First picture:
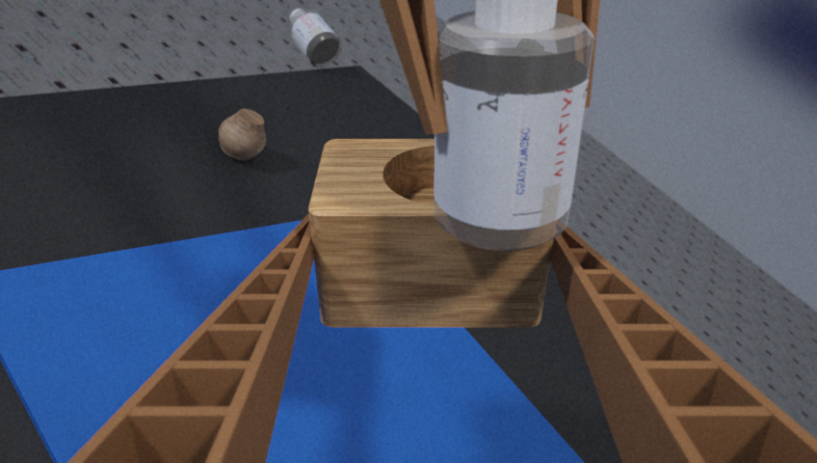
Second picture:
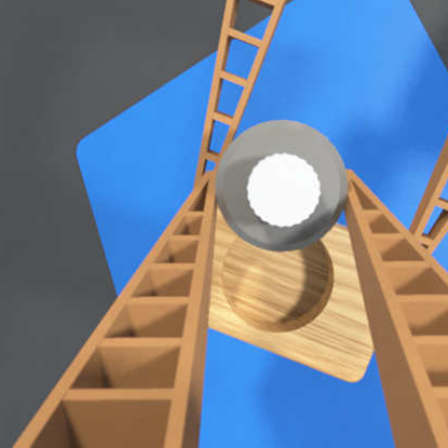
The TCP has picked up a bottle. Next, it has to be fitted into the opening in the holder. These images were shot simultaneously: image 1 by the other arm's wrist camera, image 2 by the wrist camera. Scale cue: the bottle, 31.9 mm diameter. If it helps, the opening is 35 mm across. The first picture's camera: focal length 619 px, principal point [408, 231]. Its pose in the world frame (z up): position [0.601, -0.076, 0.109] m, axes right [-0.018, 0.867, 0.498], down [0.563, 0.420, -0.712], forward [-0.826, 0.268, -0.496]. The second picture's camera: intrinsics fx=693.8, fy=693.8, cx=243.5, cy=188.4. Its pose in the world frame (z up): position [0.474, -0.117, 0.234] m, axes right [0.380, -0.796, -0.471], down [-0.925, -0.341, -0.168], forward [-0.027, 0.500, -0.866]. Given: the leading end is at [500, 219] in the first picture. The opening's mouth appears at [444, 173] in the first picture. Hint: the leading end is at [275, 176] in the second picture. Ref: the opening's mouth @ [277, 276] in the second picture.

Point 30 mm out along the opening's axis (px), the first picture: [448, 69]
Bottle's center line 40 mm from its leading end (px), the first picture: [512, 53]
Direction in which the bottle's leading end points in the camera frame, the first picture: [0.01, 0.85, 0.53]
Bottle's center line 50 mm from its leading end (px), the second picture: [282, 188]
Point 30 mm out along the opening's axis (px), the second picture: [281, 293]
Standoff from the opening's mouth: 3.1 mm
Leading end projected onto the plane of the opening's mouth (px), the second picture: [275, 176]
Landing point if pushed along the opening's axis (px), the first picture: [498, 229]

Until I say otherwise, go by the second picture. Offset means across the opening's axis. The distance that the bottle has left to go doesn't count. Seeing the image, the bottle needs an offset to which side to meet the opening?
The right

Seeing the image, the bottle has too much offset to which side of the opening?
The left

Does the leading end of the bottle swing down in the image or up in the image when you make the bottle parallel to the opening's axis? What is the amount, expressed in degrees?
Down, 3°

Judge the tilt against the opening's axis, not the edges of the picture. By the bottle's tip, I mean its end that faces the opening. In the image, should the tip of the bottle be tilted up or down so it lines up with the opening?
down

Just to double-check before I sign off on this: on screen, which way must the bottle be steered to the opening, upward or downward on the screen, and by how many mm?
Downward, 30.8 mm

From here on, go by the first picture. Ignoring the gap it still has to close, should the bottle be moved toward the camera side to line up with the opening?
No
